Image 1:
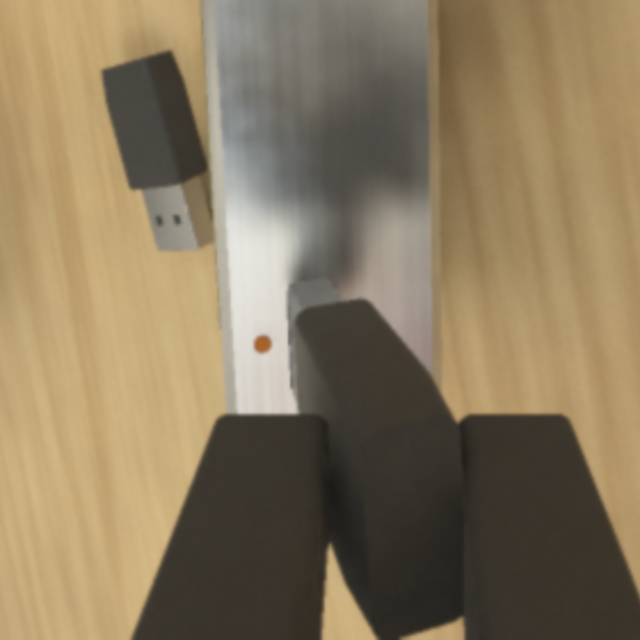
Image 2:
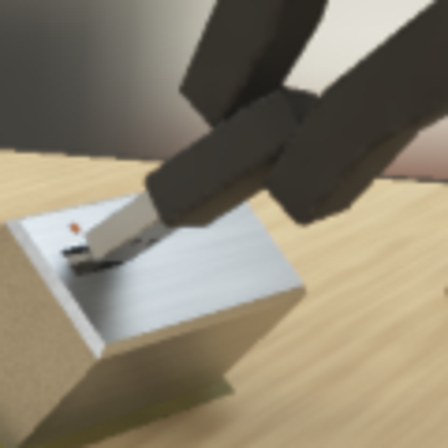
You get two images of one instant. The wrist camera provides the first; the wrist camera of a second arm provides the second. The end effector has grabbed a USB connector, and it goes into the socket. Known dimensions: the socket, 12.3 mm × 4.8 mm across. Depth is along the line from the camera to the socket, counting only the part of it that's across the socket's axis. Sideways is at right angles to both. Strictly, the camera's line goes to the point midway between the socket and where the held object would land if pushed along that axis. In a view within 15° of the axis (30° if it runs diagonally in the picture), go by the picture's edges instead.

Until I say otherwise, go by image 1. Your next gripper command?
Tilt the USB connector's tail end 11 deg left and 13 deg away from the camera, pivoting on its tip. Shift the USB connector 1.5 mm away from the camera. Then push it straight in.
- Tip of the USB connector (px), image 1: (310, 335)
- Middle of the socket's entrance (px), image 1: (310, 338)
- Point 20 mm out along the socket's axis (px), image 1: (316, 481)
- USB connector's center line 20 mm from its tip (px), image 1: (359, 424)
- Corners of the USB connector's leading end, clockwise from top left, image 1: (287, 282), (327, 276), (333, 388), (292, 396)
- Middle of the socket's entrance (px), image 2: (93, 257)
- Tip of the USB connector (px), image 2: (106, 247)
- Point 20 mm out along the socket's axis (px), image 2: (177, 160)
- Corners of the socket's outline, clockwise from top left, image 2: (59, 250), (109, 238), (127, 263), (77, 276)
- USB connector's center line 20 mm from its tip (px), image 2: (220, 172)
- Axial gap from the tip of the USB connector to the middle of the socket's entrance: 1.8 mm
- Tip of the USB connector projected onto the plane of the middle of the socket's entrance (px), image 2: (99, 255)
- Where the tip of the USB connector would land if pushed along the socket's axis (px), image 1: (309, 326)
